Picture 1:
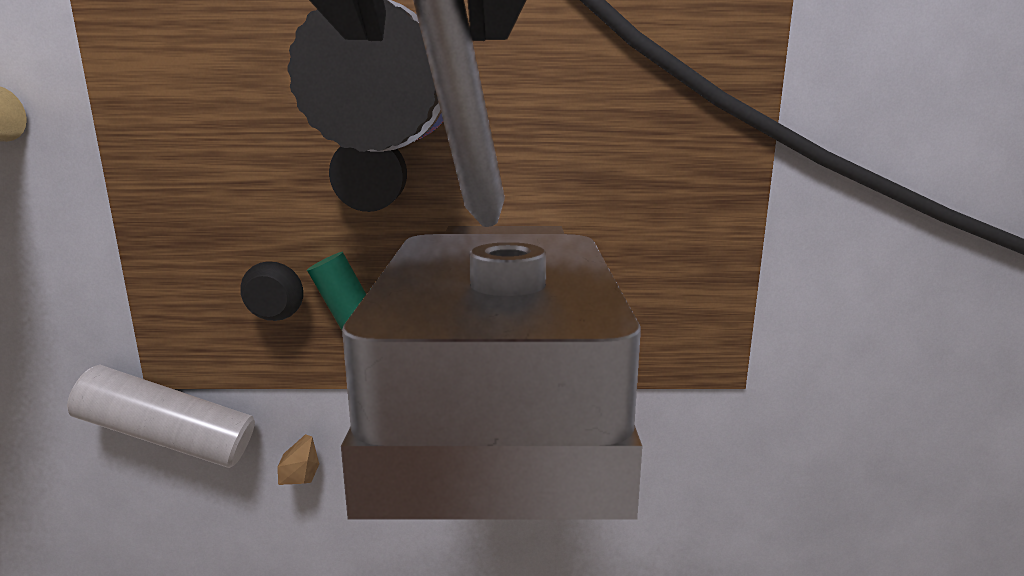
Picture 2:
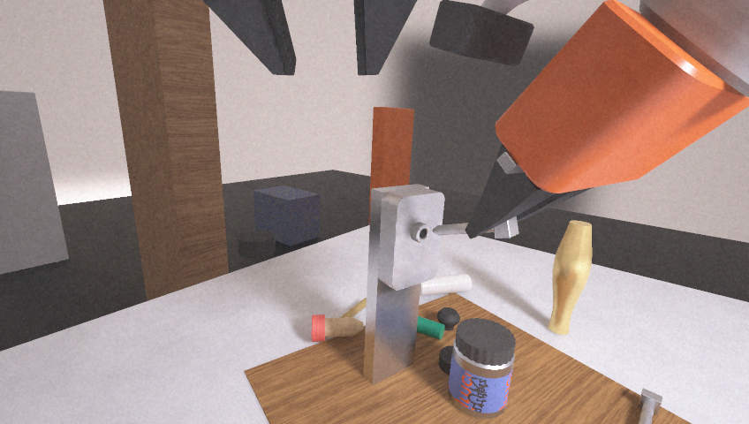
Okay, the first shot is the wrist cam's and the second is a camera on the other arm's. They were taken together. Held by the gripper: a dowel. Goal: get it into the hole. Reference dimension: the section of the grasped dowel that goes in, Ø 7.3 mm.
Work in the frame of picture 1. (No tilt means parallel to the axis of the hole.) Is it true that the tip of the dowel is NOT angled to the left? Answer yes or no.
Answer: yes
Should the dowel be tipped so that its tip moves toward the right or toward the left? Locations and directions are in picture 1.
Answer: Its tip should move toward the left.
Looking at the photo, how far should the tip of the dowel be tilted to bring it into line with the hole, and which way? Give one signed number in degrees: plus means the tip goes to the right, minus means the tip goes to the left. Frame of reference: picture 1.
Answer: -10°
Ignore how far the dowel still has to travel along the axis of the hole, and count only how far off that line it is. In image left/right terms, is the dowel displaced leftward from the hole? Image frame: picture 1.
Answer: Yes
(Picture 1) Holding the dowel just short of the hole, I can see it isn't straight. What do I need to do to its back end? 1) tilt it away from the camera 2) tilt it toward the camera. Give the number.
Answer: 1
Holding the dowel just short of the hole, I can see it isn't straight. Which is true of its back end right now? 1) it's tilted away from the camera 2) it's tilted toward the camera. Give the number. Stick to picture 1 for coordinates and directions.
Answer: 2
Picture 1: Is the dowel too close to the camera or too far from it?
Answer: Too close
